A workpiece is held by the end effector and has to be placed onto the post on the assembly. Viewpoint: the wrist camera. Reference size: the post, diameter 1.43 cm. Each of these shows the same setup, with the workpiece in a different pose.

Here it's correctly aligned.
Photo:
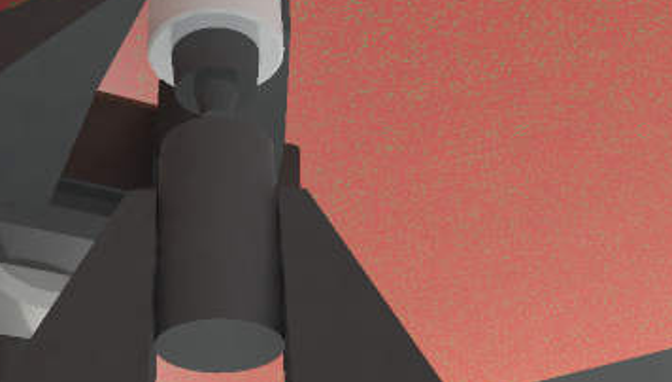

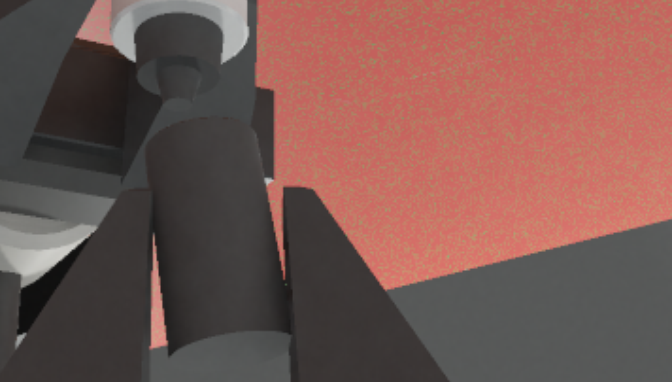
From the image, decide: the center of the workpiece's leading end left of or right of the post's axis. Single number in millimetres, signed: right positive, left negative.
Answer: +3.4
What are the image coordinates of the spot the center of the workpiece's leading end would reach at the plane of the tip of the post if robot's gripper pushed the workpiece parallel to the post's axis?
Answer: [200, 104]
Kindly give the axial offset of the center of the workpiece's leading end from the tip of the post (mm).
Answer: 6.8

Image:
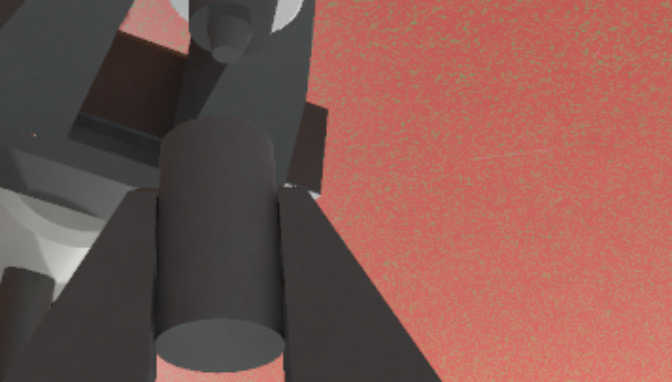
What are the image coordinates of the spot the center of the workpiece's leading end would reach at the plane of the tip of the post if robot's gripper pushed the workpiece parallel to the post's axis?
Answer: [225, 82]
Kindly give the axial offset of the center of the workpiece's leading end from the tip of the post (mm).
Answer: 12.3

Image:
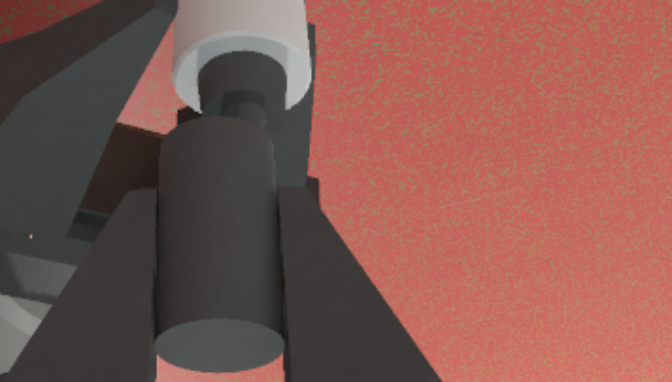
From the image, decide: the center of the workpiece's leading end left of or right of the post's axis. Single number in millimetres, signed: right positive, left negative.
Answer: -4.1
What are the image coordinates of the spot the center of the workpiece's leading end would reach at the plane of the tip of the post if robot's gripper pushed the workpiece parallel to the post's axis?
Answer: [216, 142]
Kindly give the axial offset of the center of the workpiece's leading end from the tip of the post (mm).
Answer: 1.1

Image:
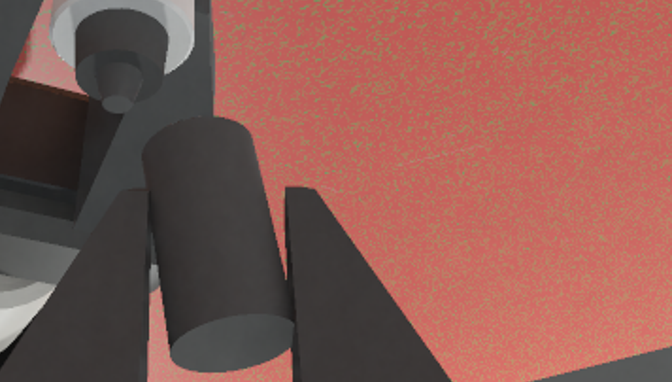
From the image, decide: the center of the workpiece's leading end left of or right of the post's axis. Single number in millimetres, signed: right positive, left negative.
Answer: +11.9
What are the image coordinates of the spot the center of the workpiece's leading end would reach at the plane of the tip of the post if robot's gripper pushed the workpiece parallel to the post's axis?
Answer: [197, 141]
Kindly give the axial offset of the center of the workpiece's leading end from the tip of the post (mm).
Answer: 1.4

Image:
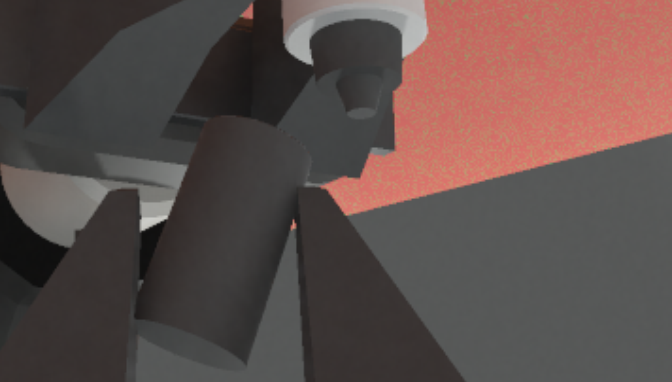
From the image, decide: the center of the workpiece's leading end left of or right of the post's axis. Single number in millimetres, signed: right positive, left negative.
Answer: -15.6
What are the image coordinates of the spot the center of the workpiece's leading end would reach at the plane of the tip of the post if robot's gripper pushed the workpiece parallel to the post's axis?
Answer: [256, 114]
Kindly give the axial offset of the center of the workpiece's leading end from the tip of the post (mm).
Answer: 4.6

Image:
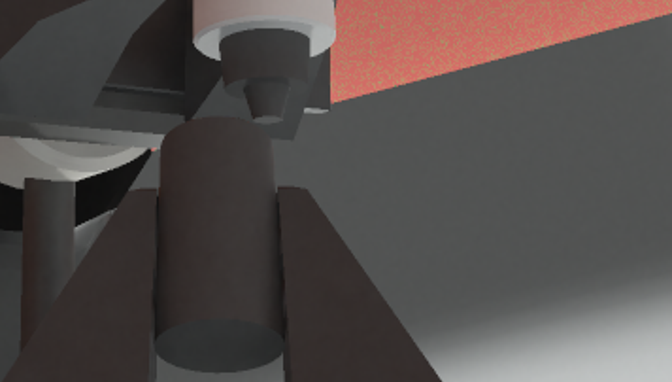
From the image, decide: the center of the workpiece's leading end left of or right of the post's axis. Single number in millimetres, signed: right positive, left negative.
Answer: -7.7
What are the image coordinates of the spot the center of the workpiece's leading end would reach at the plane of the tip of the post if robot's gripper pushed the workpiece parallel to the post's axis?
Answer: [216, 120]
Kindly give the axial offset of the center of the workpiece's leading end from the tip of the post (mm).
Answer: 4.3
